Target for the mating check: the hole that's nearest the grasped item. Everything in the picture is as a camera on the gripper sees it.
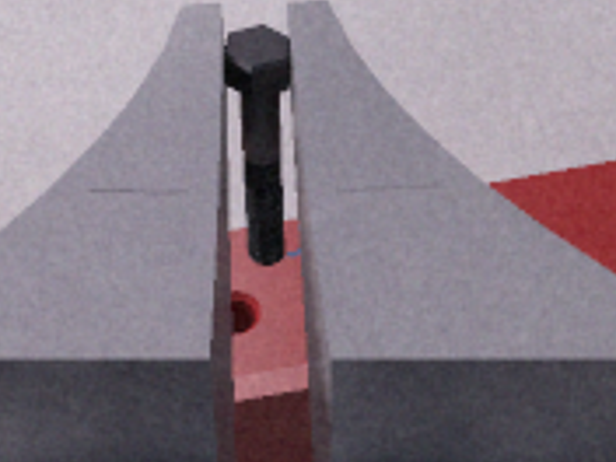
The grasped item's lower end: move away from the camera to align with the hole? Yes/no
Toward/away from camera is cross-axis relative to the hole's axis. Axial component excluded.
yes
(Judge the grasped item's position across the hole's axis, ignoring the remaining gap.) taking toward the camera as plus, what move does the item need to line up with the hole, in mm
-4.9 mm
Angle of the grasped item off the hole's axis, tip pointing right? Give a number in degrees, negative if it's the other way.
-5
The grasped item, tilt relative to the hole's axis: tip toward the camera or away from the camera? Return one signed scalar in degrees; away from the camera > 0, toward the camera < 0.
0
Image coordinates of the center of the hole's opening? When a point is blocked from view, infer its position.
[234, 312]
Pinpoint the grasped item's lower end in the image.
[266, 252]
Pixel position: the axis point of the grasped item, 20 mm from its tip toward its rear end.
[257, 54]
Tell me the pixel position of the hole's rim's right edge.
[255, 309]
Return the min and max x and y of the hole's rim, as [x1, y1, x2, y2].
[214, 296, 255, 329]
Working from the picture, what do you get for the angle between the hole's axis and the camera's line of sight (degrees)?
40°
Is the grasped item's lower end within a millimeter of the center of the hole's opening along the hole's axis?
no
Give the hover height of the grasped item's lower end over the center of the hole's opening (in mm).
12.0 mm
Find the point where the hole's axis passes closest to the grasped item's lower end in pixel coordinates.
[215, 214]
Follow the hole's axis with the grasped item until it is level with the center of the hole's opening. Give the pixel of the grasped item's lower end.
[283, 353]
